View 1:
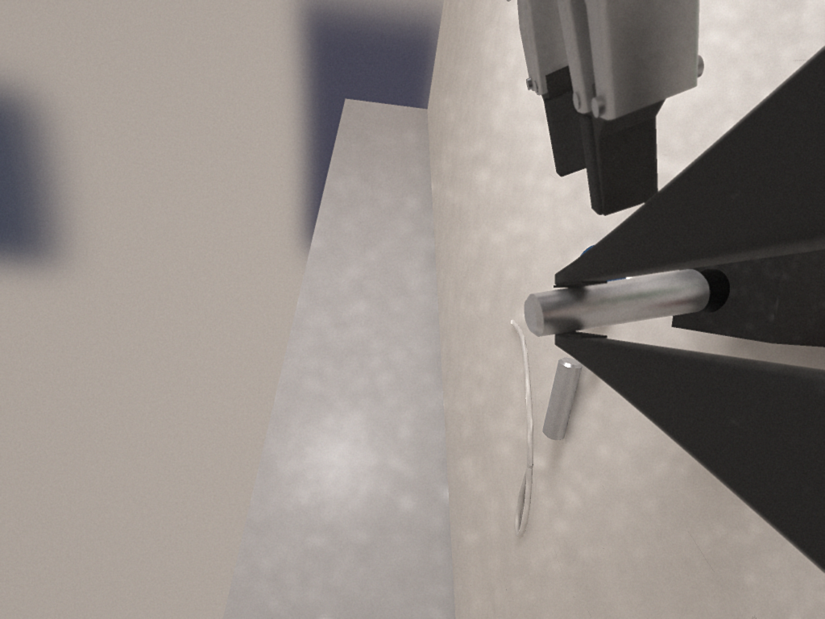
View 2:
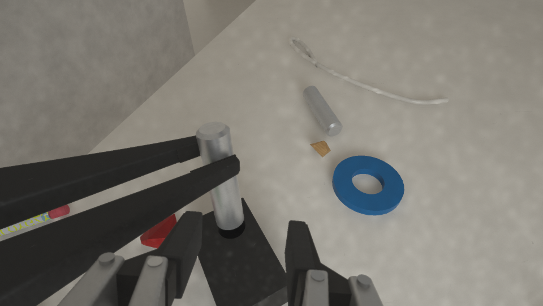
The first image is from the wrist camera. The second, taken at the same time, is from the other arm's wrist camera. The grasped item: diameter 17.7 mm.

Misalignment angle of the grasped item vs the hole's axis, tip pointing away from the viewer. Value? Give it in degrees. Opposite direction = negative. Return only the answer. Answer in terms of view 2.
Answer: -14
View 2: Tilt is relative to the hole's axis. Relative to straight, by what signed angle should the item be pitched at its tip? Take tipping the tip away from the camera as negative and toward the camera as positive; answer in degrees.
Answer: -14°
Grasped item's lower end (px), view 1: [695, 289]
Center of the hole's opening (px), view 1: [708, 291]
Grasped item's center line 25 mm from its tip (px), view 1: [635, 299]
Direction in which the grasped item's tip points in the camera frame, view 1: [0.99, -0.15, 0.01]
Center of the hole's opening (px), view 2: [231, 225]
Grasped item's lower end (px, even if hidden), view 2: [230, 221]
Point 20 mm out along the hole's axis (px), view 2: [227, 209]
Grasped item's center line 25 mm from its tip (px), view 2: [224, 191]
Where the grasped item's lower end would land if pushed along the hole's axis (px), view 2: [231, 225]
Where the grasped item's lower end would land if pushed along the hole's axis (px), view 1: [708, 290]
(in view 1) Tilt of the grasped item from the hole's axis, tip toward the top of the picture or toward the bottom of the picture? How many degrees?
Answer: 13 degrees up
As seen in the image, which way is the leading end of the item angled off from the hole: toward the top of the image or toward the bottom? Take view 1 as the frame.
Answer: top
